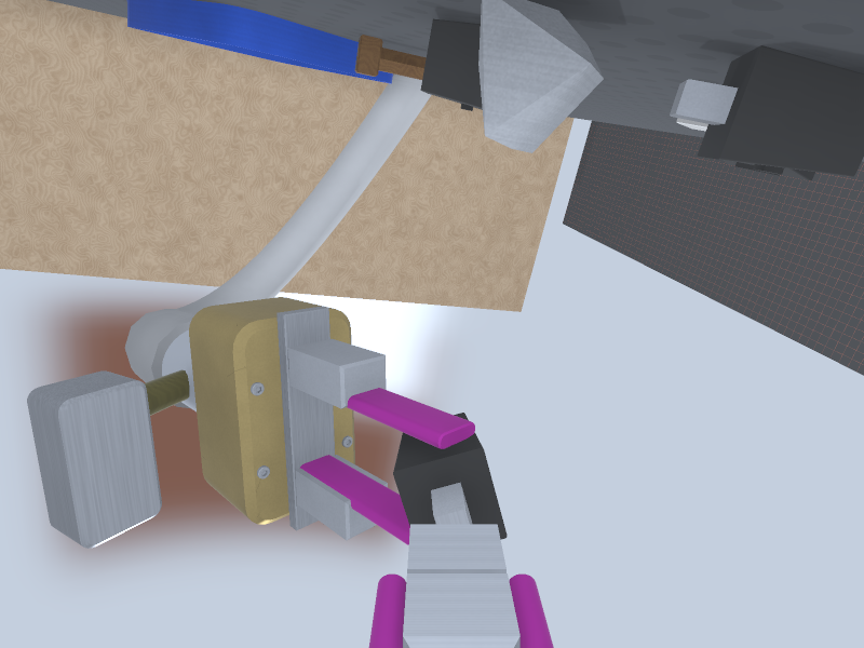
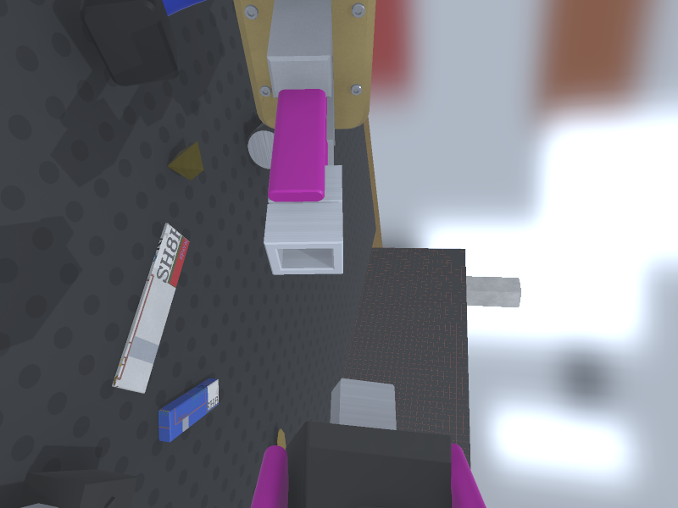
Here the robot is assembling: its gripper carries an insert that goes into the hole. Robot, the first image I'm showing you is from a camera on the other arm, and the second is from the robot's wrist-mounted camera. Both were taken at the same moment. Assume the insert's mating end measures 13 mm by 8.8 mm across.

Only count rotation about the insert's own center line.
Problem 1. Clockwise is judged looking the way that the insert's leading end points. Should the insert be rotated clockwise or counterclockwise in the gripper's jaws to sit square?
counterclockwise
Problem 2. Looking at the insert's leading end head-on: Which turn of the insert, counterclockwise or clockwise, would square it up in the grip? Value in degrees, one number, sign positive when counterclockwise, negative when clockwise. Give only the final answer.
-15
